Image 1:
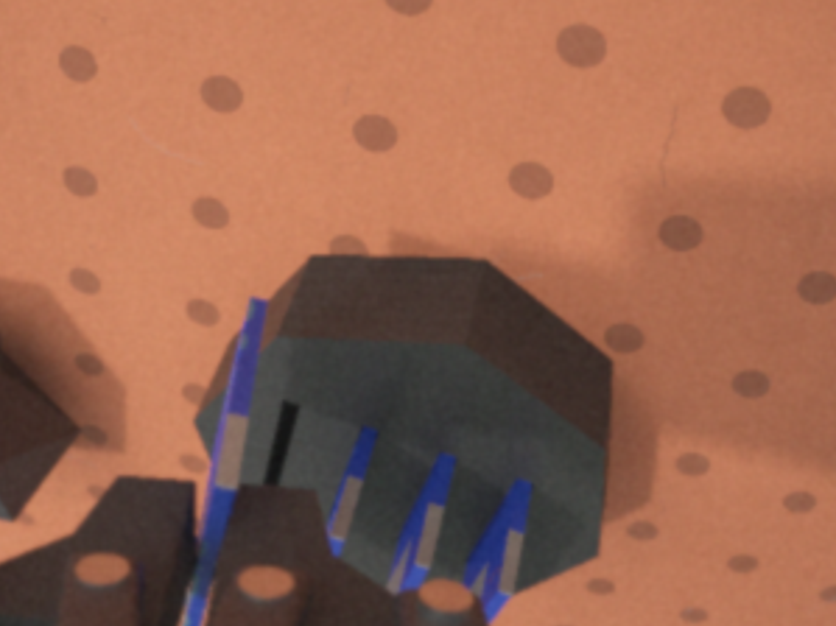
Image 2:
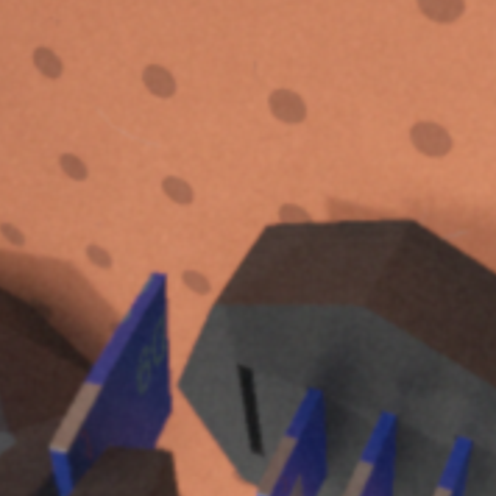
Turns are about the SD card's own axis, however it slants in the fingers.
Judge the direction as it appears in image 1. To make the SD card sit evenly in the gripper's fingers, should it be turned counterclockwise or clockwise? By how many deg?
counterclockwise, 10°

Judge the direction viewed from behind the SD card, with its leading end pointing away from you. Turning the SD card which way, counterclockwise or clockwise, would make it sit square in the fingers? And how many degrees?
counterclockwise, 10°

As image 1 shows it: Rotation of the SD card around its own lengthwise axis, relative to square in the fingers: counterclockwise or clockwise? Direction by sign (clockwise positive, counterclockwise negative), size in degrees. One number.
10

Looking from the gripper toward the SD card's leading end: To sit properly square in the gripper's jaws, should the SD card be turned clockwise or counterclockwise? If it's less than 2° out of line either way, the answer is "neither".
counterclockwise
